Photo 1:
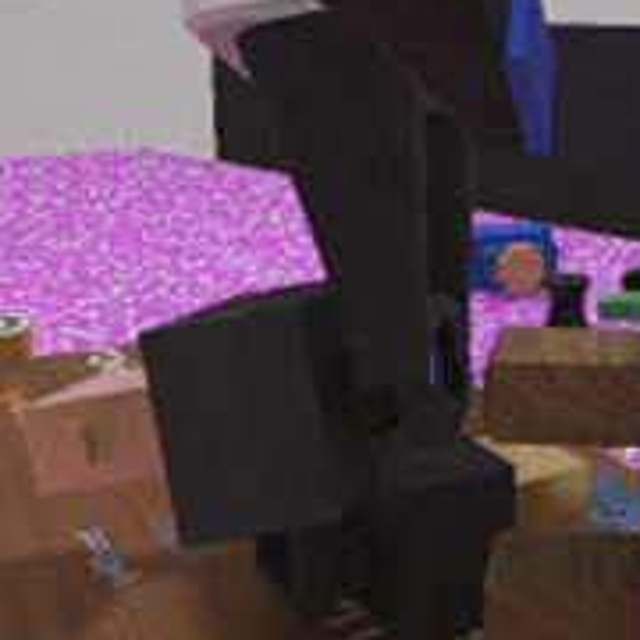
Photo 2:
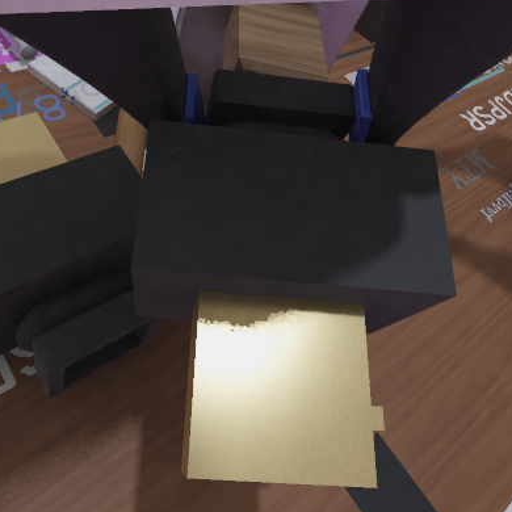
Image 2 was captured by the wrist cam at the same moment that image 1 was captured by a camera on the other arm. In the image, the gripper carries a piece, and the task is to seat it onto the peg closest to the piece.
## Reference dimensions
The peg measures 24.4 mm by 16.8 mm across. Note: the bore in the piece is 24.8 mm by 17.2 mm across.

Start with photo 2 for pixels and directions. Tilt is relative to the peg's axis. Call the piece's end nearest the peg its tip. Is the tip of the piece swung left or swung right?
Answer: It's swung right.
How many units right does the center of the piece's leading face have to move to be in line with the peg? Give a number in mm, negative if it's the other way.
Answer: +0.1
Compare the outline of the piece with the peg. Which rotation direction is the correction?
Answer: Clockwise
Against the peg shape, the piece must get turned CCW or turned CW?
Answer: CW
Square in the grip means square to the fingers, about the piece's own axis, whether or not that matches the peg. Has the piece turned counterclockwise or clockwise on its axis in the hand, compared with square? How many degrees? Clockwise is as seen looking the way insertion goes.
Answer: Clockwise, 13°
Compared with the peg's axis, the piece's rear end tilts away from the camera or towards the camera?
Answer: Away
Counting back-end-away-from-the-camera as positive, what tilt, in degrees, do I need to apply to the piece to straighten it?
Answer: -11 degrees
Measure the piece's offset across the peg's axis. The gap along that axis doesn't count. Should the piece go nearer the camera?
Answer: No
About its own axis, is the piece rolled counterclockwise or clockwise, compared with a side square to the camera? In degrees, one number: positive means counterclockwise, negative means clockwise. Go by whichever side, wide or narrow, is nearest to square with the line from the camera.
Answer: -12
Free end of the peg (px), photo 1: [489, 382]
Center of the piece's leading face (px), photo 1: [450, 363]
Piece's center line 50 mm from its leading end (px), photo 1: [215, 405]
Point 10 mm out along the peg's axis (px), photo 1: [440, 381]
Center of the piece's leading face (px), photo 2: [273, 107]
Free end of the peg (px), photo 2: [273, 96]
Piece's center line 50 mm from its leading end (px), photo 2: [273, 305]
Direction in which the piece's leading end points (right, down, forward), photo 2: [0.05, -0.90, 0.44]
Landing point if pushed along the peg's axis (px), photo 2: [272, 85]
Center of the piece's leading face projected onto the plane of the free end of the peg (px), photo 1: [490, 364]
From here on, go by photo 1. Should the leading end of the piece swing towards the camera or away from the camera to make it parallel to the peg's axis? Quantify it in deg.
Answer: Away, 2°
